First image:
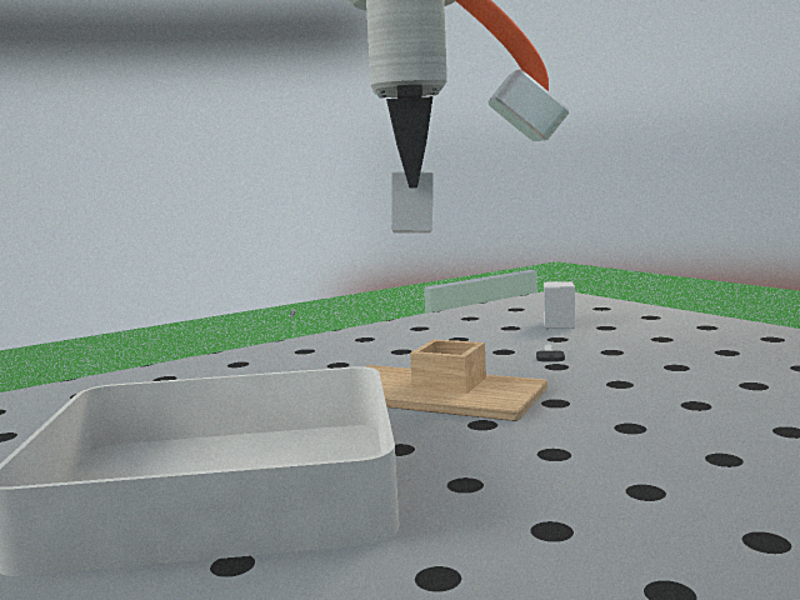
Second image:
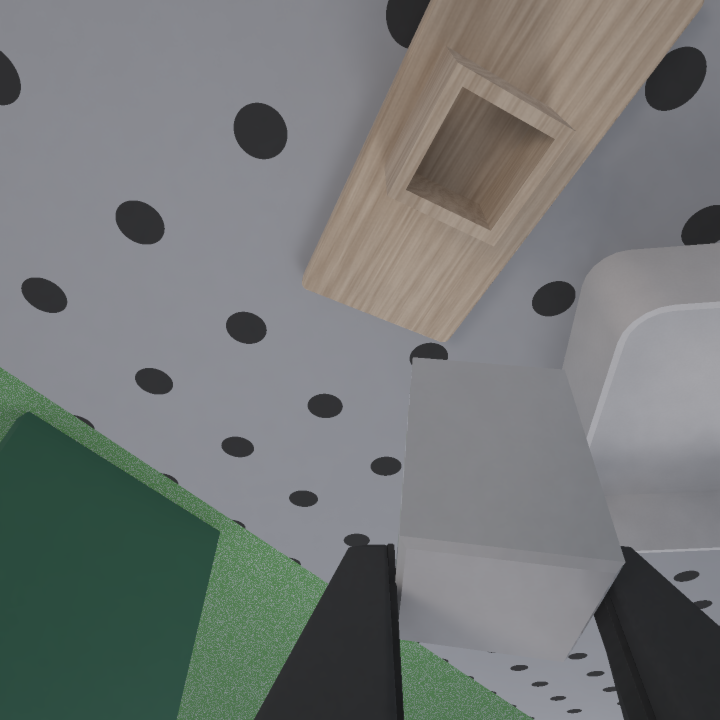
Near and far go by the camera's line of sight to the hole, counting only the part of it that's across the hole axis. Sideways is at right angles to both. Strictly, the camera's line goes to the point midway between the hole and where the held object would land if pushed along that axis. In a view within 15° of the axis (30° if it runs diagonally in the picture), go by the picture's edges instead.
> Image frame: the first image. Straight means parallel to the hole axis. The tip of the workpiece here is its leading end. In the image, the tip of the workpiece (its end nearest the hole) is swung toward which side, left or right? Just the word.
left
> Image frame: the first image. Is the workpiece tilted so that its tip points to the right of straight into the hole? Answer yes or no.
no
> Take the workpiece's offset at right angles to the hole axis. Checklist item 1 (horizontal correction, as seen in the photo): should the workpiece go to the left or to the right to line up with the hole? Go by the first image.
Right
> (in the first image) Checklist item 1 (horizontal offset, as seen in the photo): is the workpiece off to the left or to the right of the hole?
Left
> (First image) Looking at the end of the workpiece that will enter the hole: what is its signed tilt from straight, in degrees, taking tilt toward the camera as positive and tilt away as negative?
7°
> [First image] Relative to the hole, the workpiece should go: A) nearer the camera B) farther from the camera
A
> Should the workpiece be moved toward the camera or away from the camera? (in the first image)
toward the camera
